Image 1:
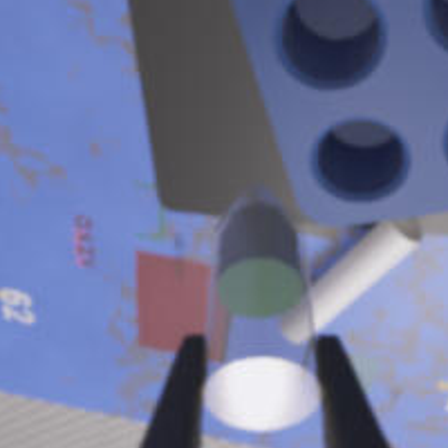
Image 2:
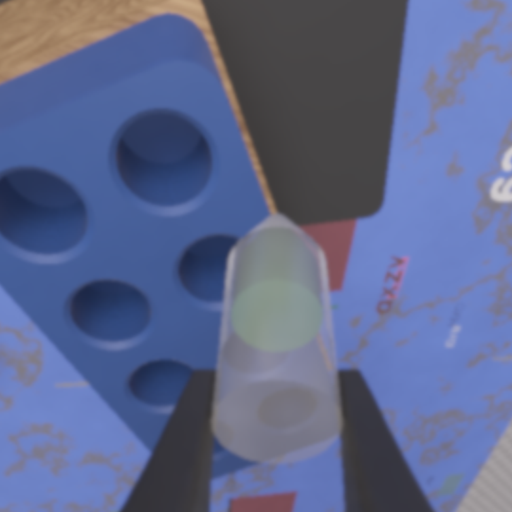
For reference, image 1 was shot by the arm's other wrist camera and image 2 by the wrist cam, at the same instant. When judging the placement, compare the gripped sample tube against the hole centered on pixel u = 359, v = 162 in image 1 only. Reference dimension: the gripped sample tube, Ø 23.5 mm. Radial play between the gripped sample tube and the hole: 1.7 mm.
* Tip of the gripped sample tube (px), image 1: [257, 191]
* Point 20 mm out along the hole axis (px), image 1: [355, 201]
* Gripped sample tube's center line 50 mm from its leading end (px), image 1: [260, 326]
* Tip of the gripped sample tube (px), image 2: [276, 223]
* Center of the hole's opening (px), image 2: [165, 166]
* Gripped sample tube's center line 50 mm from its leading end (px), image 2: [277, 354]
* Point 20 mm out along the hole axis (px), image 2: [169, 201]
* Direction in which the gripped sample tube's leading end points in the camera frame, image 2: [-0.01, -0.74, 0.67]
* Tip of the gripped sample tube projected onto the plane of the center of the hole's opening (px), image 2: [259, 175]
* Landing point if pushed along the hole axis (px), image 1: [272, 139]

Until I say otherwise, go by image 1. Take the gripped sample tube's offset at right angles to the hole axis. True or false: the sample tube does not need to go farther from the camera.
False

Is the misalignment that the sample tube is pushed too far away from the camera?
No

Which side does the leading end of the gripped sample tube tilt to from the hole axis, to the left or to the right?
Left

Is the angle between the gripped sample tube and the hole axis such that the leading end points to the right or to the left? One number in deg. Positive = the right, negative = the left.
-11

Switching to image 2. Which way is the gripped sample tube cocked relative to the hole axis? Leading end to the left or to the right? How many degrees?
Right, 10°
